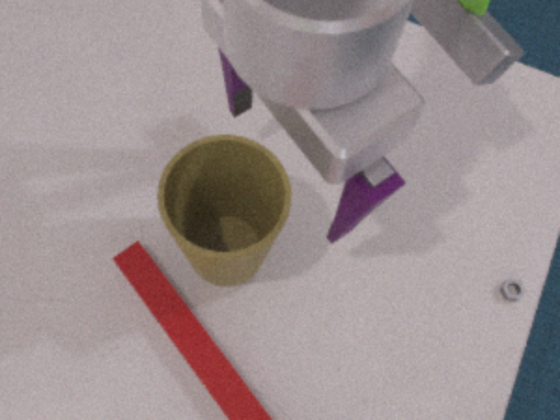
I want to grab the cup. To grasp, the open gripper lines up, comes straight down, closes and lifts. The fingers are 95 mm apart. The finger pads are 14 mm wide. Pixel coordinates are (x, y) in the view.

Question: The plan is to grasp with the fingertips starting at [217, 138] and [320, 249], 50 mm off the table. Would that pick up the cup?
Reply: No.
